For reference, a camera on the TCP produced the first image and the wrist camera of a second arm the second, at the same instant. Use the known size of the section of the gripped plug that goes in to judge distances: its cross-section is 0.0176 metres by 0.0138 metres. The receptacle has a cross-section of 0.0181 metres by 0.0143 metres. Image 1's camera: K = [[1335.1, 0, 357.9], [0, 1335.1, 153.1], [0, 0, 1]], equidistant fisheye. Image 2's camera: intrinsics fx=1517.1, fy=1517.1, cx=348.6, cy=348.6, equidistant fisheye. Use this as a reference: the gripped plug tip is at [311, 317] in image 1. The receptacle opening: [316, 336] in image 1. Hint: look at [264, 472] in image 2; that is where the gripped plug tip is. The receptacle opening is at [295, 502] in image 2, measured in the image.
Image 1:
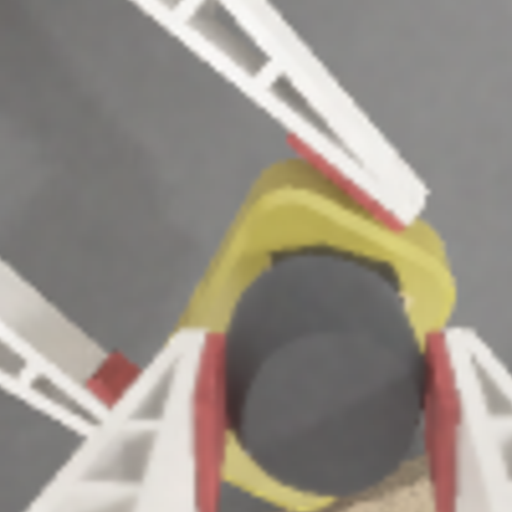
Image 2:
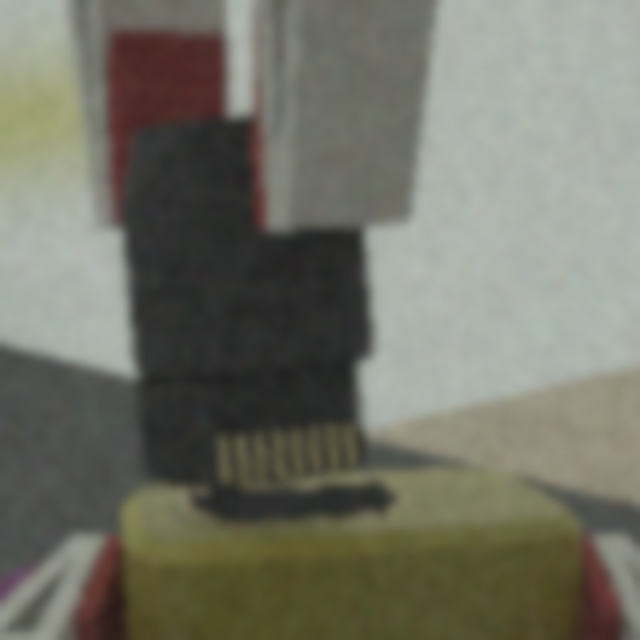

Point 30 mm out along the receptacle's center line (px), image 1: [314, 446]
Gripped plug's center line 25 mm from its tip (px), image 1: [328, 400]
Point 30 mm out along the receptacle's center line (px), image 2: [285, 149]
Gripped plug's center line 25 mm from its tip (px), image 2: [237, 173]
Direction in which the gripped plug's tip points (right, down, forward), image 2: [0.09, 0.99, 0.06]
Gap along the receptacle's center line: 3.2 mm
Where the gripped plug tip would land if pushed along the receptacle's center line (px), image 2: [265, 509]
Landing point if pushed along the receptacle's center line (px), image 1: [311, 307]
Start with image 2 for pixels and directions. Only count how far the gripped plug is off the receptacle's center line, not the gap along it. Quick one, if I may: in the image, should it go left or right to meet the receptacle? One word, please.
right
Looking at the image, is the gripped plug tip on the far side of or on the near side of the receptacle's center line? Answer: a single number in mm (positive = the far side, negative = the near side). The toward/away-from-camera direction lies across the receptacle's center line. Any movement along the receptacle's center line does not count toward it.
-2.5
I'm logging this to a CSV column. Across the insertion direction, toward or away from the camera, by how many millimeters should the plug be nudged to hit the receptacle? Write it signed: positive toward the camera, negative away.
-2.5
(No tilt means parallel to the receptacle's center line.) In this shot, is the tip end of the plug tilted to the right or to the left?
It's tilted to the right.
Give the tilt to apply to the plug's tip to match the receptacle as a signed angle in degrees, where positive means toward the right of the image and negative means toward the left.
-3°
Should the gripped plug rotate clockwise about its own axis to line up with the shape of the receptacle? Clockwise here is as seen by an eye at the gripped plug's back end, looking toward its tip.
Yes
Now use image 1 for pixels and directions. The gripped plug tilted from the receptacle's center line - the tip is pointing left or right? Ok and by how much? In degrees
Left, 4°
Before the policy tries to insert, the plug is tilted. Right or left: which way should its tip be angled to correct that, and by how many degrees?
Right, 4 degrees
